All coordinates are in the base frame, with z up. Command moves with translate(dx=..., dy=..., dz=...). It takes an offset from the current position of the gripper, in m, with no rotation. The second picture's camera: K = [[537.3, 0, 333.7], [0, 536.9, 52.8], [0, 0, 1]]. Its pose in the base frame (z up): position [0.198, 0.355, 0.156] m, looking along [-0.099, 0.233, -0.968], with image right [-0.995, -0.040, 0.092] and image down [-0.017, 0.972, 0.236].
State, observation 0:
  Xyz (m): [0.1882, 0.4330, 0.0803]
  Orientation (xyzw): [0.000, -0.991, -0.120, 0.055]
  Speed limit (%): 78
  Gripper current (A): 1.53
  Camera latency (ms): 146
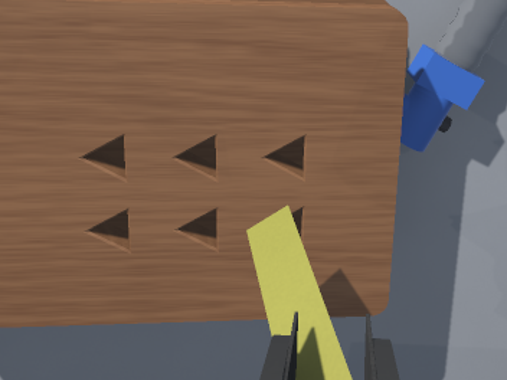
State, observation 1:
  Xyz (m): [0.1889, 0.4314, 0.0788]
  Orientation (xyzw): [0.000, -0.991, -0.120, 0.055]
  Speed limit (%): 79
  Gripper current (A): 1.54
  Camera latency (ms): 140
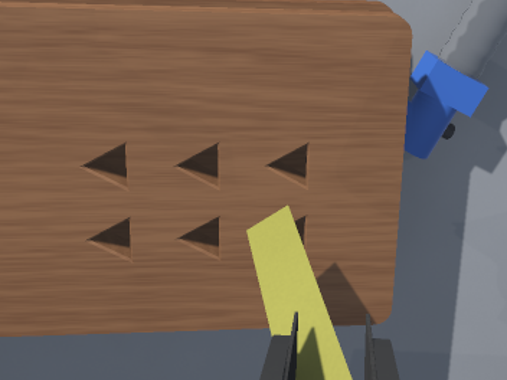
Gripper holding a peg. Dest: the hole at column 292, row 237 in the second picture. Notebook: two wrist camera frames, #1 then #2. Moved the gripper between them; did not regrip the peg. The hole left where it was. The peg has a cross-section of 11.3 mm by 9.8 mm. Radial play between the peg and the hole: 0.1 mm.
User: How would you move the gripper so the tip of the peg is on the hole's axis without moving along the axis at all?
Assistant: translate(dx=-0.0048, dy=0.0111, dz=0.0000)

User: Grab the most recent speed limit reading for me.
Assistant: 79%

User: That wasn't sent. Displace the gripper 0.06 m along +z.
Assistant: translate(dx=0.0000, dy=0.0000, dz=0.0600)
